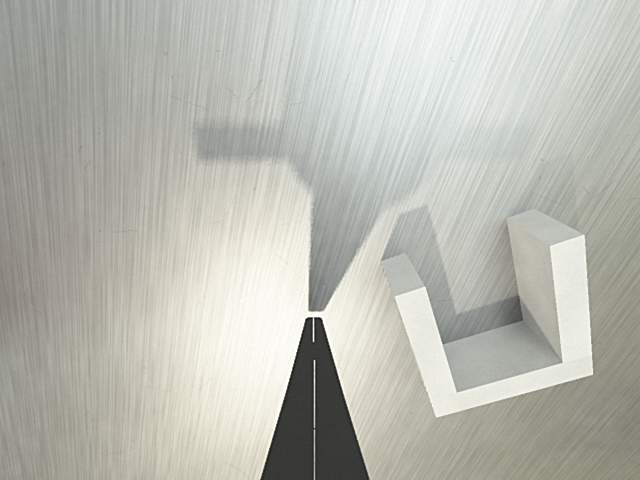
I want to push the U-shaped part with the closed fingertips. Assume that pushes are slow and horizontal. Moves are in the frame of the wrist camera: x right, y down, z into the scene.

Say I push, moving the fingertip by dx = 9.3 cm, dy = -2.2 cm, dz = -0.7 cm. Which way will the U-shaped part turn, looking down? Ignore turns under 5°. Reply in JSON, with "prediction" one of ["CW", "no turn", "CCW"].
{"prediction": "CW"}

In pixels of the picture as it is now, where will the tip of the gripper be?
(483, 284)

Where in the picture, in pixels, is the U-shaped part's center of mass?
(486, 328)
